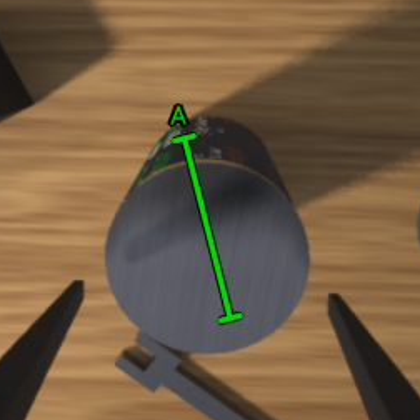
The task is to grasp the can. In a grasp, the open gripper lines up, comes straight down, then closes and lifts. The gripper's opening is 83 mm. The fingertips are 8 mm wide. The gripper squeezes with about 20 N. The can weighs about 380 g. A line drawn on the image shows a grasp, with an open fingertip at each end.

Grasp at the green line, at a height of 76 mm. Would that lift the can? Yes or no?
Yes
